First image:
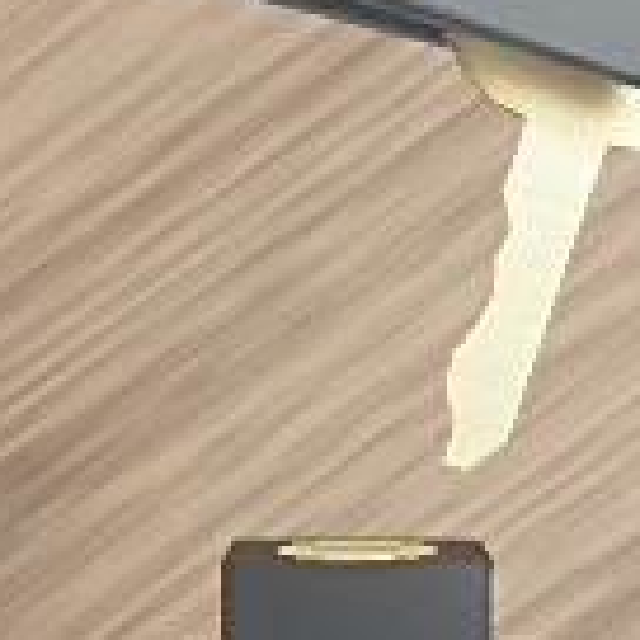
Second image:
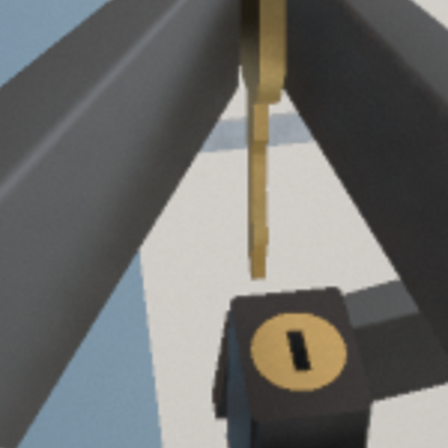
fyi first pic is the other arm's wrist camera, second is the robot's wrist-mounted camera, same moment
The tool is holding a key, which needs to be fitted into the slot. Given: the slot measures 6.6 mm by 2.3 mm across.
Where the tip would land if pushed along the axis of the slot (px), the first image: (454, 544)
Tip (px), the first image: (455, 464)
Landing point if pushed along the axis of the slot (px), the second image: (256, 307)
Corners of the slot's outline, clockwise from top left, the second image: (285, 331), (302, 329), (312, 370), (294, 372)
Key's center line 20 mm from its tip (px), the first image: (538, 213)

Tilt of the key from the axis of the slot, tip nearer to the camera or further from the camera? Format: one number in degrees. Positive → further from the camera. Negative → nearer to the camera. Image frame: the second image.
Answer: -18

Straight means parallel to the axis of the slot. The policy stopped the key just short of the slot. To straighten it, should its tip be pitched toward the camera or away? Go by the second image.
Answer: Its tip should be pitched away from the camera.
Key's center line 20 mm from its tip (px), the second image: (257, 135)
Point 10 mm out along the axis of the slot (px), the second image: (302, 298)
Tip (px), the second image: (257, 276)

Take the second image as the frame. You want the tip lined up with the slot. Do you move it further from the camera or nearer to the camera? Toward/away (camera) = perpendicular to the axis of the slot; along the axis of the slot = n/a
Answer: Nearer

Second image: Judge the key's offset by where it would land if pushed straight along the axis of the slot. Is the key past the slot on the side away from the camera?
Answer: Yes
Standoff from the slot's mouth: 0.6 cm
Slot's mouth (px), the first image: (357, 550)
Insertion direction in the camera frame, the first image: [0.00, 0.99, 0.15]
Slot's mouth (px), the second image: (298, 350)
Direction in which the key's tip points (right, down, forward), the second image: [0.01, 0.97, 0.26]

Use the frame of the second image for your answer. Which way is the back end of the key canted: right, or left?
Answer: It's canted left.

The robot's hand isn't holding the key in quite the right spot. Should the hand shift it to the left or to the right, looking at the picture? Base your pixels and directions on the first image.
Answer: It should shift it to the left.

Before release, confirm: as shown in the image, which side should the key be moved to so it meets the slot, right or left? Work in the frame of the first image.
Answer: Left
